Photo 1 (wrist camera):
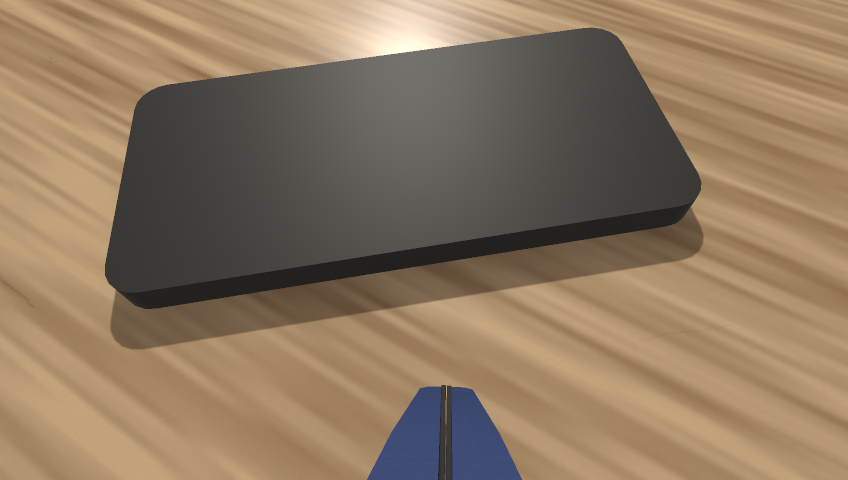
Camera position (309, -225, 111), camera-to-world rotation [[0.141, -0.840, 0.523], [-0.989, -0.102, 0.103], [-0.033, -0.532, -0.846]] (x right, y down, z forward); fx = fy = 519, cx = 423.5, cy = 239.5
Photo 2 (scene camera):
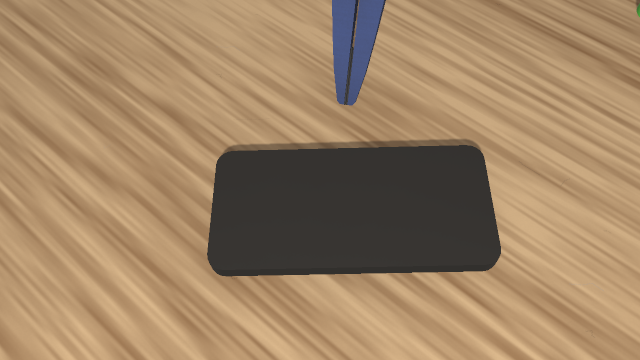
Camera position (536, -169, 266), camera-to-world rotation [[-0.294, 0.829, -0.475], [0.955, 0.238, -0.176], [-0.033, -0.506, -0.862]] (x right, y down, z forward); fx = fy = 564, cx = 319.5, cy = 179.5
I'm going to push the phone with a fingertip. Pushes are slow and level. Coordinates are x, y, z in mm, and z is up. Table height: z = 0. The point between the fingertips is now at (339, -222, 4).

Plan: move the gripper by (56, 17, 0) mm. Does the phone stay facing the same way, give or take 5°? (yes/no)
yes
